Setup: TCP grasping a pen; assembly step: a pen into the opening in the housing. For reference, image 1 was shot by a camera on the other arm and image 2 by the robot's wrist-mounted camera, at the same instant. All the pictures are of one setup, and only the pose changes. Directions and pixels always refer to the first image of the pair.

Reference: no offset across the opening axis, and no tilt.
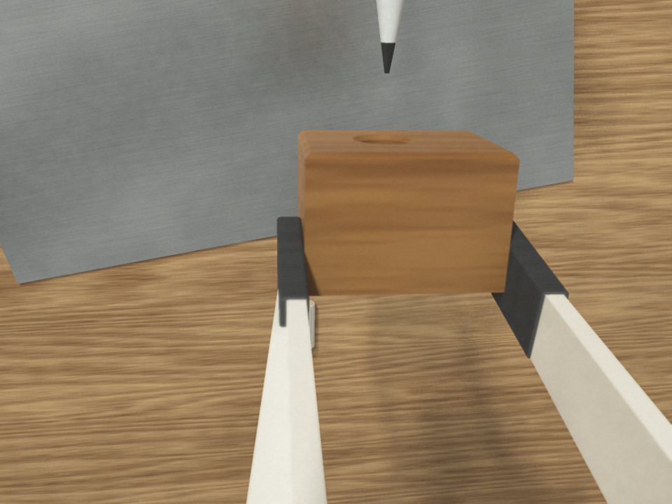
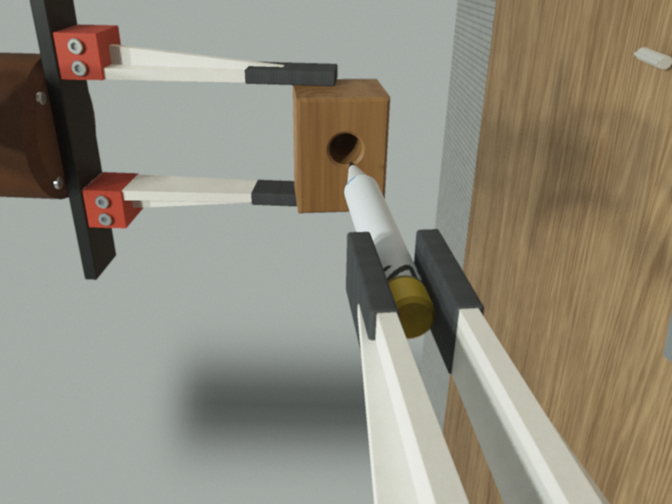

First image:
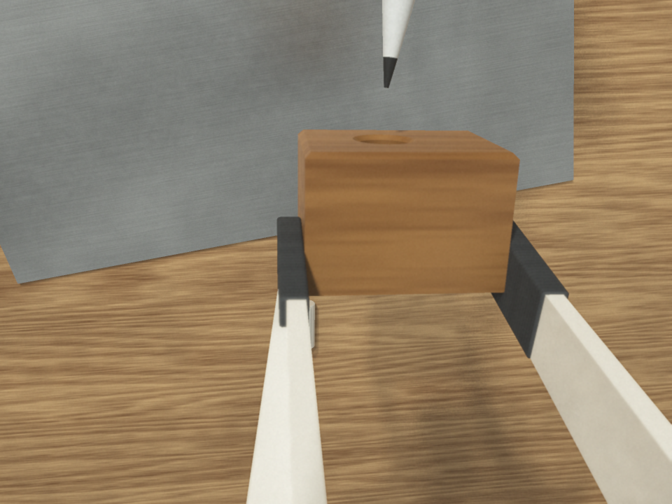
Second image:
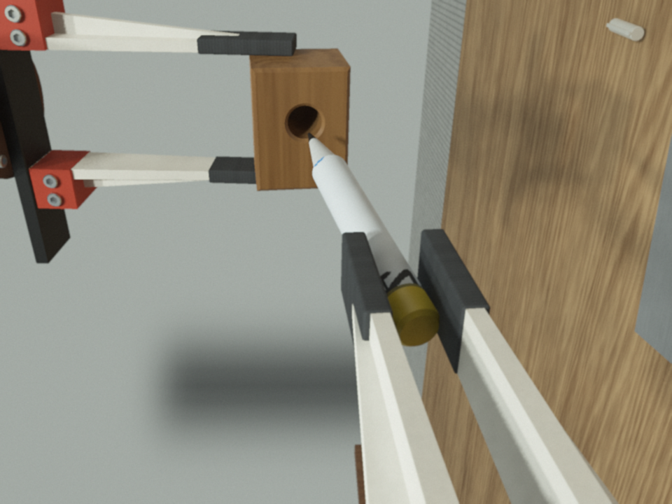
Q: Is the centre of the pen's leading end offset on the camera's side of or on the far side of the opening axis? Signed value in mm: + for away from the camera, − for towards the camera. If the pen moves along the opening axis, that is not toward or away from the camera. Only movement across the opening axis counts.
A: +0.2
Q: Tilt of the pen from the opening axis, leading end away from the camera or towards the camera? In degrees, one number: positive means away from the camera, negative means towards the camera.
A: -9
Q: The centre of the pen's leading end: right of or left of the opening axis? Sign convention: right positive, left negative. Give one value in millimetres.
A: 0.0
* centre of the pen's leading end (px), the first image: (386, 87)
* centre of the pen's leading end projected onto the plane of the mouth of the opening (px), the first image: (383, 139)
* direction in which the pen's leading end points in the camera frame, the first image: [-0.13, 0.98, 0.18]
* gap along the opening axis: 11.4 mm

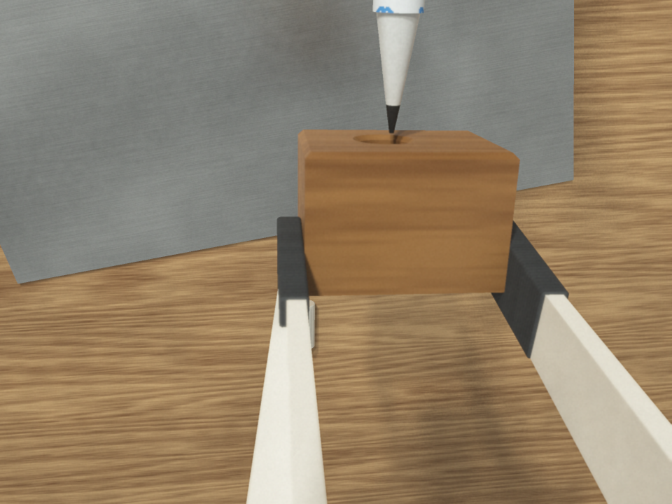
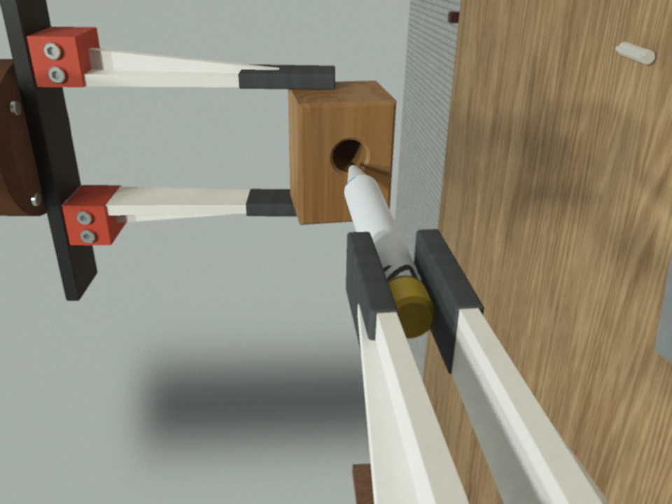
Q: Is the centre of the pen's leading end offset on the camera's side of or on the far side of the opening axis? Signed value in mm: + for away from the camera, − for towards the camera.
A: +0.4
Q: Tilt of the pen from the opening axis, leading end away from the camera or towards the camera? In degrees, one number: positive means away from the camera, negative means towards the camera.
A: +4
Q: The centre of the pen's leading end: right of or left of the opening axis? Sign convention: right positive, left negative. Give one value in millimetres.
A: +1.7
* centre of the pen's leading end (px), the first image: (391, 132)
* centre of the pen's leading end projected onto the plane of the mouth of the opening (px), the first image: (391, 139)
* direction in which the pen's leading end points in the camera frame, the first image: [-0.02, 0.92, 0.40]
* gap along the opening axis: 1.4 mm

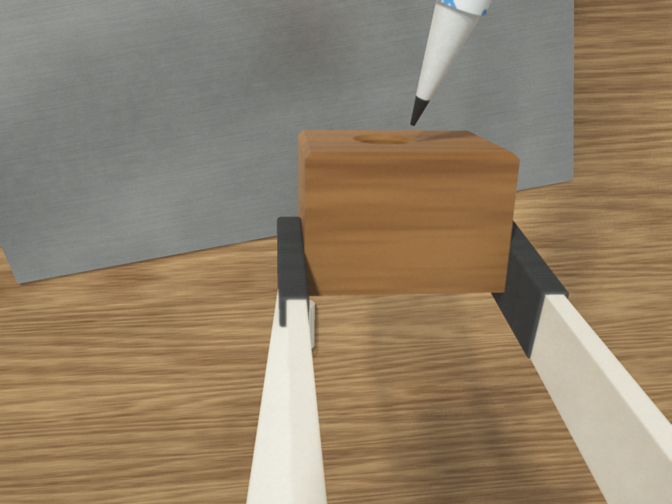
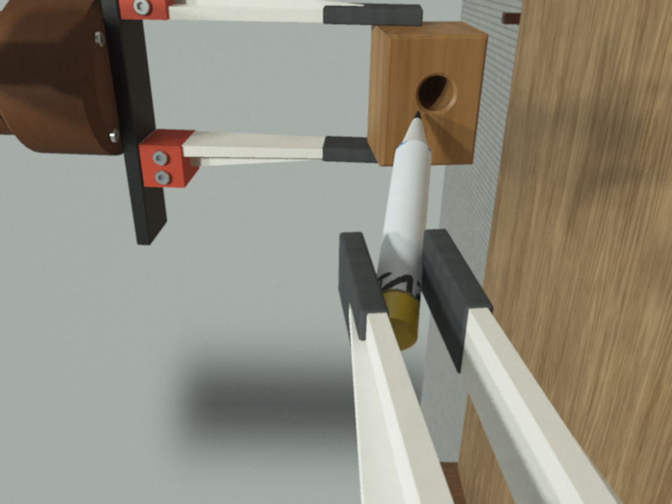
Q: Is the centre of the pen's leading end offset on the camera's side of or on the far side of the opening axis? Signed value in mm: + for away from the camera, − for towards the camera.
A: -5.8
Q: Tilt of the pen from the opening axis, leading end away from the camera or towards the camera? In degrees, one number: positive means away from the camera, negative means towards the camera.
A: +12
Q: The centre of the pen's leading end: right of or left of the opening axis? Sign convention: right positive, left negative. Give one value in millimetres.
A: +6.2
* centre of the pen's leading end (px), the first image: (412, 124)
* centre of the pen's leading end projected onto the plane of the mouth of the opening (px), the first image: (411, 144)
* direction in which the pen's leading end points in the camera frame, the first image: [-0.29, 0.80, 0.52]
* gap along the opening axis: 4.2 mm

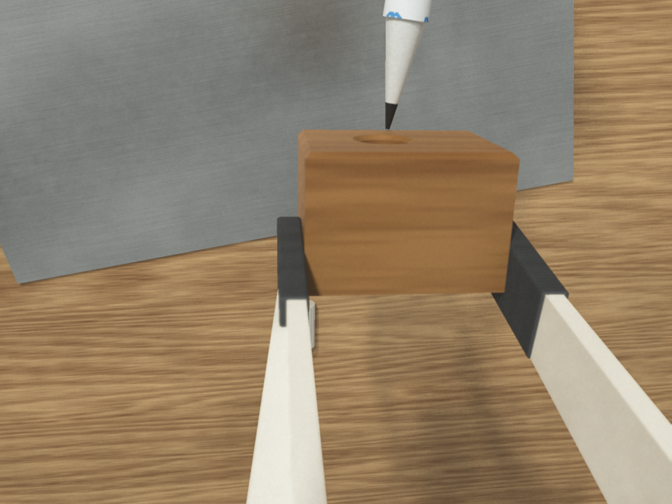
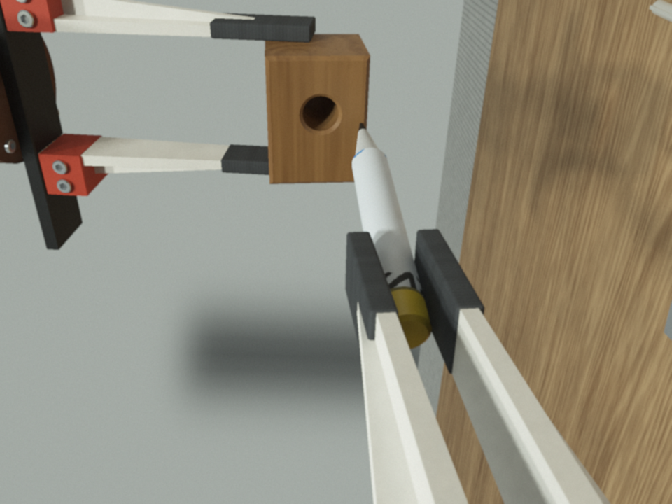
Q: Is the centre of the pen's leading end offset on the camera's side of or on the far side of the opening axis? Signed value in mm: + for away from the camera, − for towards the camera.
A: +13.9
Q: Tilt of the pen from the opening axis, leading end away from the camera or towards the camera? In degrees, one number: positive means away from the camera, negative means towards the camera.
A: 0
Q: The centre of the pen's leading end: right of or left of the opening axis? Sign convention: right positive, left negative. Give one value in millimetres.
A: +0.7
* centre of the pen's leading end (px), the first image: (387, 128)
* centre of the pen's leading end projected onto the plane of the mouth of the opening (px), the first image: (387, 130)
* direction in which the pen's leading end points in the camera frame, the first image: [-0.14, 0.93, 0.33]
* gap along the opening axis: 0.4 mm
